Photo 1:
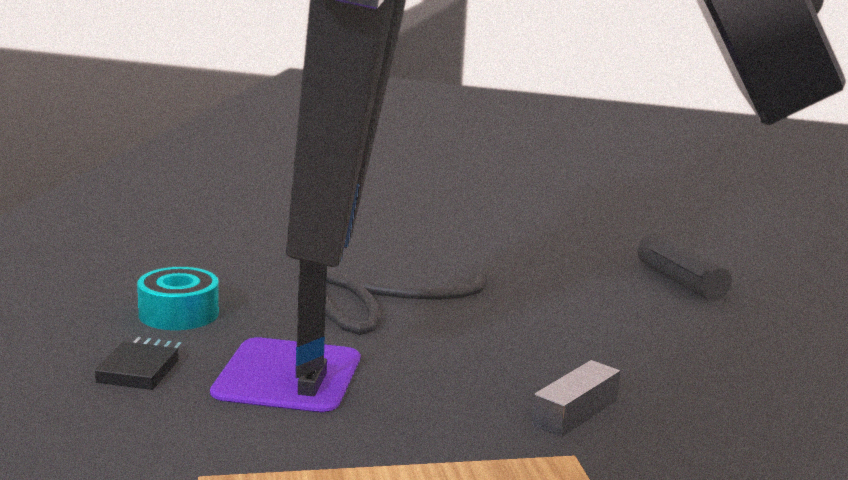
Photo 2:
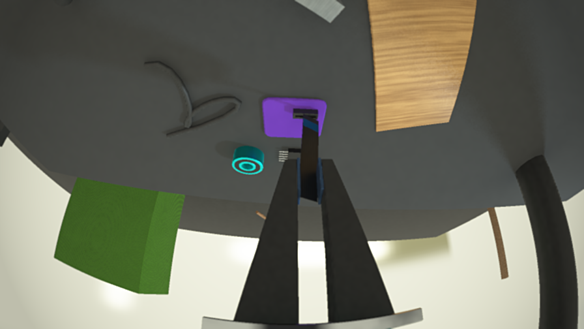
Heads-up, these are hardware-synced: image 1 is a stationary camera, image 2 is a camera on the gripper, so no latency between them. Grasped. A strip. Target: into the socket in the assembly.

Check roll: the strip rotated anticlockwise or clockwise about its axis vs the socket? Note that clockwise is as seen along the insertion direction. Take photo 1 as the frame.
Clockwise

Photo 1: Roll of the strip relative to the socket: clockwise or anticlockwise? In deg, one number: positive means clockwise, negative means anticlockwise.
28.0

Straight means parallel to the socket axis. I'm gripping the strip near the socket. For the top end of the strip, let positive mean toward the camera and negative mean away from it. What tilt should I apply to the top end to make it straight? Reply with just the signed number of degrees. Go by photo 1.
3.2

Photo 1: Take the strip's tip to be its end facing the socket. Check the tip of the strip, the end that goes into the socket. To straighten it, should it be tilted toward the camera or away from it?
Away from it

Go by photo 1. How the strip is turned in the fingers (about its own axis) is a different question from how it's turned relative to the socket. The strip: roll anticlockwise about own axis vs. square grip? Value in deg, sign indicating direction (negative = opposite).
-30.3

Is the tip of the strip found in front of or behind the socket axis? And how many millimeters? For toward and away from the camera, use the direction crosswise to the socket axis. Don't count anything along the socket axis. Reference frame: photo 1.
In front, 4 mm

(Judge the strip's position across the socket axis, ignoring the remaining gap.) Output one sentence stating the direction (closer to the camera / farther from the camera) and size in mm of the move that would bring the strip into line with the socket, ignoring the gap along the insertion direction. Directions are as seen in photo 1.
Move it 4 mm farther from the camera.

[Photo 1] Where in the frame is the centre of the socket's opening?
(312, 368)

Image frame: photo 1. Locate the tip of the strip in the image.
(309, 372)

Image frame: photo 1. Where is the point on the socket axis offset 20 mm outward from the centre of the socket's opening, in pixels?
(314, 308)

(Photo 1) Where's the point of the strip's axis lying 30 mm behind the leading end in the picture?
(312, 278)

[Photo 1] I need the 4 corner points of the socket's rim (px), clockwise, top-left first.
(314, 358), (321, 359), (310, 378), (304, 377)

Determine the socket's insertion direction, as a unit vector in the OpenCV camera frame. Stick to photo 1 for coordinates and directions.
[-0.05, 0.94, 0.33]

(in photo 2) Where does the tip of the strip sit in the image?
(311, 117)

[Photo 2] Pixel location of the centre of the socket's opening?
(305, 116)

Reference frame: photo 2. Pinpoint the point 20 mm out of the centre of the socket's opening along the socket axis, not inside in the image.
(306, 140)

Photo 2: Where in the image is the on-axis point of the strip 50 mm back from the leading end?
(308, 185)

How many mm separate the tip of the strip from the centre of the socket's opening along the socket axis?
0 mm

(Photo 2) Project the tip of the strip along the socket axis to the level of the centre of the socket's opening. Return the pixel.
(311, 117)

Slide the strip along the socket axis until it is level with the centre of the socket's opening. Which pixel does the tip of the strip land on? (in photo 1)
(309, 373)

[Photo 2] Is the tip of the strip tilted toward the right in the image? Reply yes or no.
yes
